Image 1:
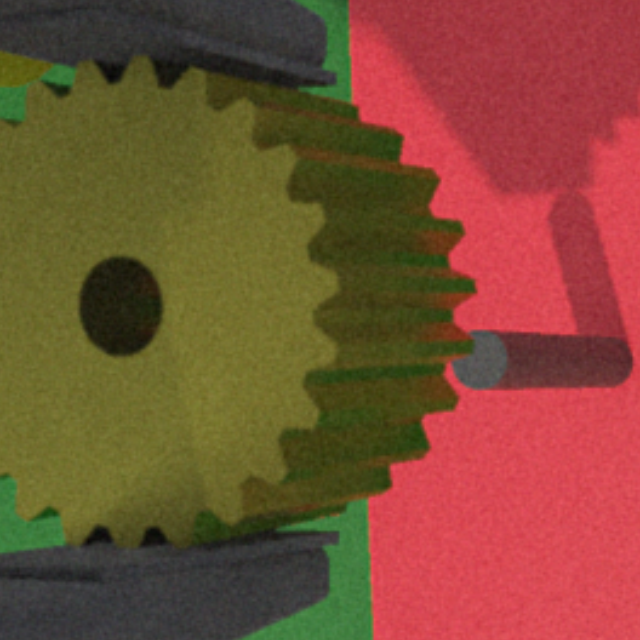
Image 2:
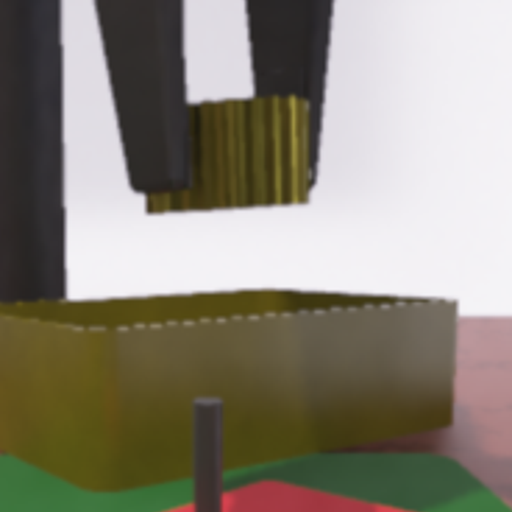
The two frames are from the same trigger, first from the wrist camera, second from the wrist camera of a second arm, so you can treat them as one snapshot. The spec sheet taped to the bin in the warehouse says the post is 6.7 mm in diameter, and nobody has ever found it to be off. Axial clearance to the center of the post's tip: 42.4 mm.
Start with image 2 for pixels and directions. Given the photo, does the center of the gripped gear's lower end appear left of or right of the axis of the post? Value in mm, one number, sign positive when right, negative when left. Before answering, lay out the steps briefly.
Leading end at (226, 210), post at (207, 401)
Gap along the axis ≈ 42.4 mm
Pushed straight on, it lands at (226, 399)
Its miss has a component of 19.0 px right
Scale that way ≈ 4.38 px/mm
Offset = 19.0 / 4.38 = 4.3 mm
Answer: 4.3
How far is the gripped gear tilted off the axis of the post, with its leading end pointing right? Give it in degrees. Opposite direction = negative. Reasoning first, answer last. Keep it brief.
Leading end at (226, 210)
20 mm back along its center line: (223, 115)
If it were straight, that would be at (226, 114)
The difference has a component of 3.7 px left
At about 4.65 px/mm, that's 3.7 / 4.65 = 0.8 mm
Its back end leans asin(0.8 / 20) = 2° that way, so its leading end points right
Answer: 2
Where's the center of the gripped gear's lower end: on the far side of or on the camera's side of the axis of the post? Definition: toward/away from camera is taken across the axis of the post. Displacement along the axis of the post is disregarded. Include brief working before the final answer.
Image 2: leading end at (226, 210), post at (207, 401)
Image 1: leading end at (283, 307), post at (478, 359)
Let g be the gap along the axis, d the offset away from image 2's camera, and s the offset to the right in image 2
s ≈ 4.3 mm
In image 2 it looks 41.9 mm out along the axis: 0.98 g + 0.19 d = 41.9
In image 1 it looks -4.1 mm across the axis (down is positive): -0.71 d - 0.71 s = -4.1
Solving: g = 42.5 mm, d = 1.5 mm
Answer: far side
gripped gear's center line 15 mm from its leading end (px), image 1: (173, 306)
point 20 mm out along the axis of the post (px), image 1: (389, 358)
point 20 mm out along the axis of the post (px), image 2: (207, 313)
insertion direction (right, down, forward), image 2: [0.02, 0.98, 0.19]
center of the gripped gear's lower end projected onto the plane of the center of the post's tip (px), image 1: (496, 322)
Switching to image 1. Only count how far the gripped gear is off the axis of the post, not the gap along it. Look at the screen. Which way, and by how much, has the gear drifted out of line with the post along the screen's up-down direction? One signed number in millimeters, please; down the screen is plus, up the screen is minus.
-4.2 mm
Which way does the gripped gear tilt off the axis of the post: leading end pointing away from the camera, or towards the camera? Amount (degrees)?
1 degree towards
